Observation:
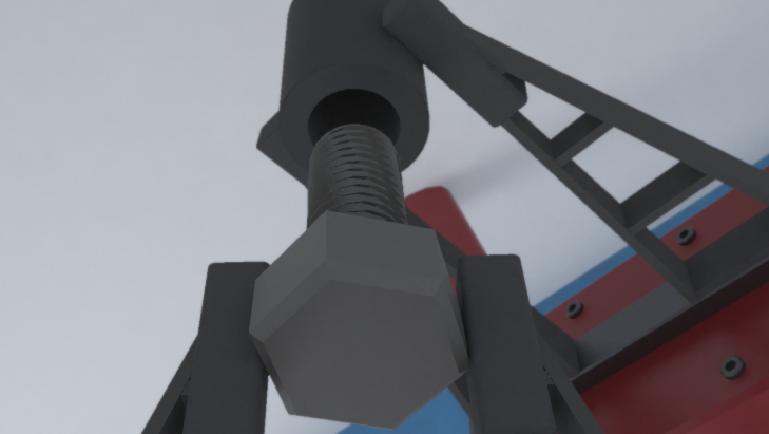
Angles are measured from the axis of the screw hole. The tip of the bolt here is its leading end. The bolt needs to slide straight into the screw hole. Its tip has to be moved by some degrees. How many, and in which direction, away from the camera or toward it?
10 degrees, toward the camera.
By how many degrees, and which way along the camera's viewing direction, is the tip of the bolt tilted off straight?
10° away from the camera
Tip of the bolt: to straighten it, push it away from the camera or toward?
Toward
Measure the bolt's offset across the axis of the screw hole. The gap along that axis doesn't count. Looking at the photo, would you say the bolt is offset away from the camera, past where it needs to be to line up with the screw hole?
Yes
